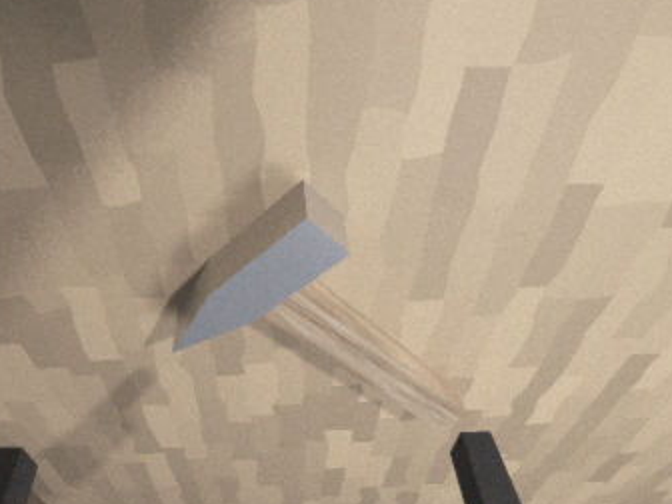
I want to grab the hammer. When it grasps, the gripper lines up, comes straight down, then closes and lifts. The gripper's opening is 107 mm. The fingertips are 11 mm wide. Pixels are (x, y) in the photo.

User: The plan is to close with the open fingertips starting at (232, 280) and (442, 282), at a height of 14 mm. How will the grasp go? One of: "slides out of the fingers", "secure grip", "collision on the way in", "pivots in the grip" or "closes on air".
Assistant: collision on the way in
